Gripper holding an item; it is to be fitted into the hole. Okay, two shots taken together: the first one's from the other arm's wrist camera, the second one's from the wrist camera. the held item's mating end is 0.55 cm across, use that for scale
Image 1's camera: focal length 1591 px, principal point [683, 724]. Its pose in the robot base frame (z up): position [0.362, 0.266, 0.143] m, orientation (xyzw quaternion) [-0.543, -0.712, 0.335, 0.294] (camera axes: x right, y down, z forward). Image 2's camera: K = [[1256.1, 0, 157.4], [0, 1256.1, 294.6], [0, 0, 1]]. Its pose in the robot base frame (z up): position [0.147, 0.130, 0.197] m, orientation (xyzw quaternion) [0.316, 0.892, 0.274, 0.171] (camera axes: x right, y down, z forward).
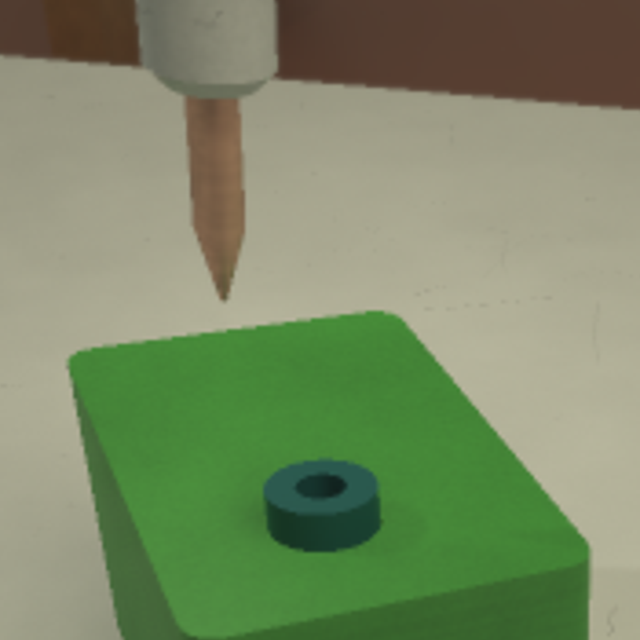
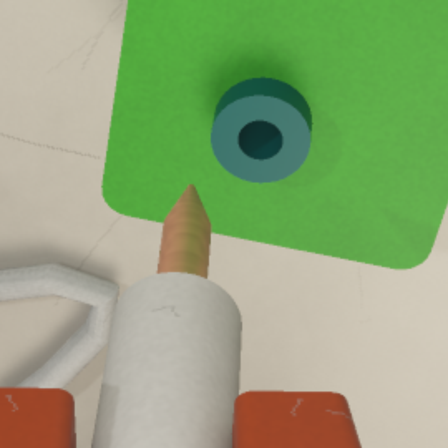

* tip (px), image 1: [223, 299]
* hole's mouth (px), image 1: [321, 486]
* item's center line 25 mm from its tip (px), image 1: [210, 64]
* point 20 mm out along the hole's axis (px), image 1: [306, 326]
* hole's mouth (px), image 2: [260, 140]
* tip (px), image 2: [191, 186]
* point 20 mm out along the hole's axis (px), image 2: [249, 222]
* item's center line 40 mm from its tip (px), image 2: [166, 426]
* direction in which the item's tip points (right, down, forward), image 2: [0.08, -0.63, 0.78]
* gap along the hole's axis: 22 mm
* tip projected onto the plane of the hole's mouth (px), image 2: [210, 97]
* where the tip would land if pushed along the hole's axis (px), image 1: [246, 478]
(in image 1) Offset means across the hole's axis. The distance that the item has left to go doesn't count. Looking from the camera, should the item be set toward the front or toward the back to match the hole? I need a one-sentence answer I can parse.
It should be set toward the front.
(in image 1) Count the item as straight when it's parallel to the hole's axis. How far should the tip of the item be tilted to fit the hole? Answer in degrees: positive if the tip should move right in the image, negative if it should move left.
+3.5°
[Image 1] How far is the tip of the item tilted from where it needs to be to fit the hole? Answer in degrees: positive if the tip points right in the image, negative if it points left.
-3.5°
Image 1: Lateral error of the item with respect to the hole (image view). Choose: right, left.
Left
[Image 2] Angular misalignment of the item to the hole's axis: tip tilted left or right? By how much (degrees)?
left, 3.2°
